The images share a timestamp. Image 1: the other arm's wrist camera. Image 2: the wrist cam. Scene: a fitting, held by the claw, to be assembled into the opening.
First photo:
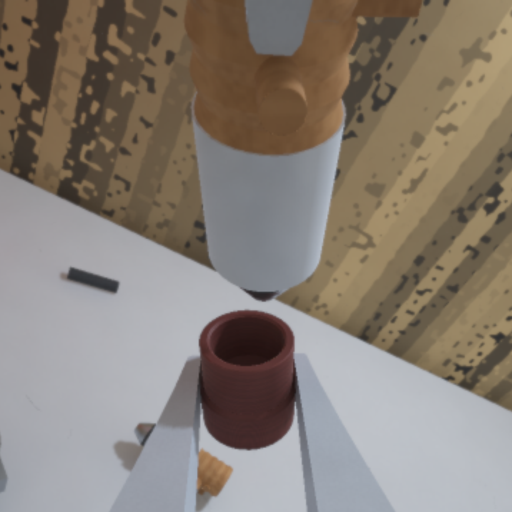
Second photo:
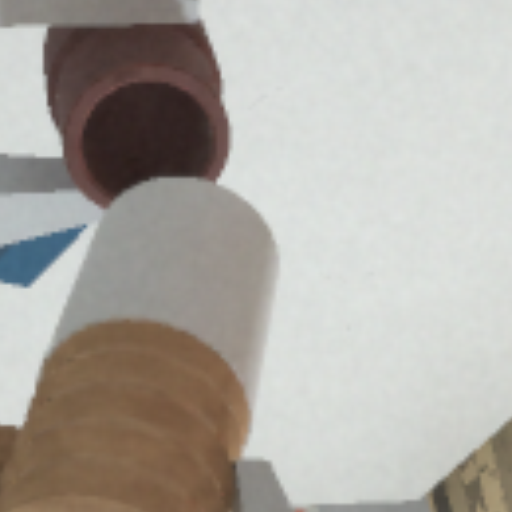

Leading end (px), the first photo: (263, 289)
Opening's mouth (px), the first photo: (247, 338)
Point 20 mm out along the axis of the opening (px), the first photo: (245, 280)
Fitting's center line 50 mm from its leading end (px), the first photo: (268, 125)
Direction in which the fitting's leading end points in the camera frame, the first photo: [-0.05, 0.51, 0.86]
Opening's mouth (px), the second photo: (147, 145)
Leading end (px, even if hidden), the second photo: (201, 208)
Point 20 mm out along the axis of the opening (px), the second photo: (162, 206)
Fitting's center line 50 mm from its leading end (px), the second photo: (148, 392)
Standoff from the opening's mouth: 11.8 mm
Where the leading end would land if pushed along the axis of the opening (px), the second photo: (191, 173)
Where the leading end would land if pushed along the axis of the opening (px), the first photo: (263, 321)

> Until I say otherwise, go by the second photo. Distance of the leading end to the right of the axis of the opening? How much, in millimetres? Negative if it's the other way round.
5.9

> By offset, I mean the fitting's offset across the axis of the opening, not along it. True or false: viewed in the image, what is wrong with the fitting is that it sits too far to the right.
True

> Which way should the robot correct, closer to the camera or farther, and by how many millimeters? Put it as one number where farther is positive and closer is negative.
-7.1 mm

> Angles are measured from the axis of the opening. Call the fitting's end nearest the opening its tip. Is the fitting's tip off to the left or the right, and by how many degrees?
The right, 16°

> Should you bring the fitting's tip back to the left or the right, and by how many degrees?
The left, 16°

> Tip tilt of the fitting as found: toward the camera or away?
As found, the tip is tilted 5° away from the camera.

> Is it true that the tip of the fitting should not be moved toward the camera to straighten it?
No

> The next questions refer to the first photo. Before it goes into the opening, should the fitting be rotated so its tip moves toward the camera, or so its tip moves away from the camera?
It should be rotated so its tip moves toward the camera.

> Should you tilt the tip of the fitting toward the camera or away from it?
toward
